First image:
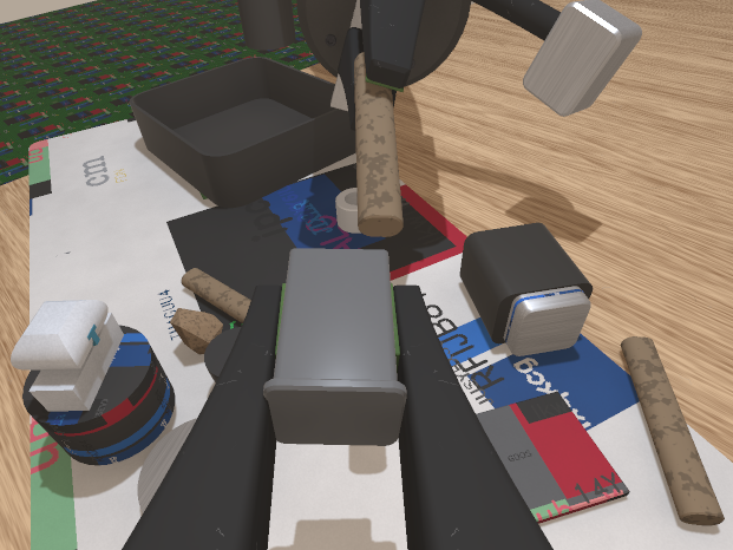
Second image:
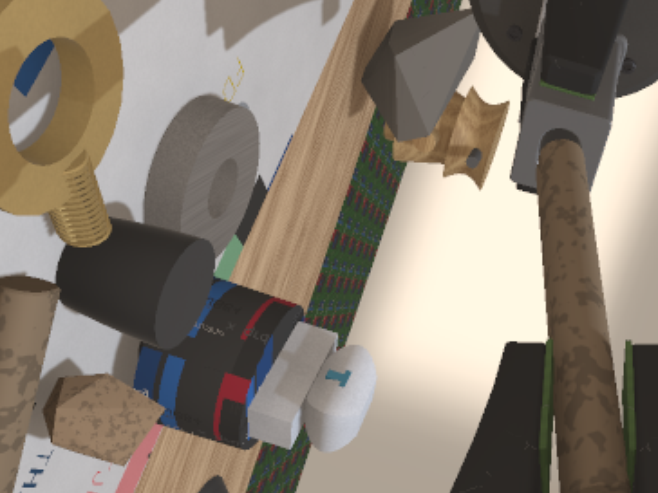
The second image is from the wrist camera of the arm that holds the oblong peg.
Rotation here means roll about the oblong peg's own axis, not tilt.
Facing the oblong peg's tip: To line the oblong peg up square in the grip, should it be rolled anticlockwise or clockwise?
clockwise

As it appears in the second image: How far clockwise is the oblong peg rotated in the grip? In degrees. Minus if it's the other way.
12

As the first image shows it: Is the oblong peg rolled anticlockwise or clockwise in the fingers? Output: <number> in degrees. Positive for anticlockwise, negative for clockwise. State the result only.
12

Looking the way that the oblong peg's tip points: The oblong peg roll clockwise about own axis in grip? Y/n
yes
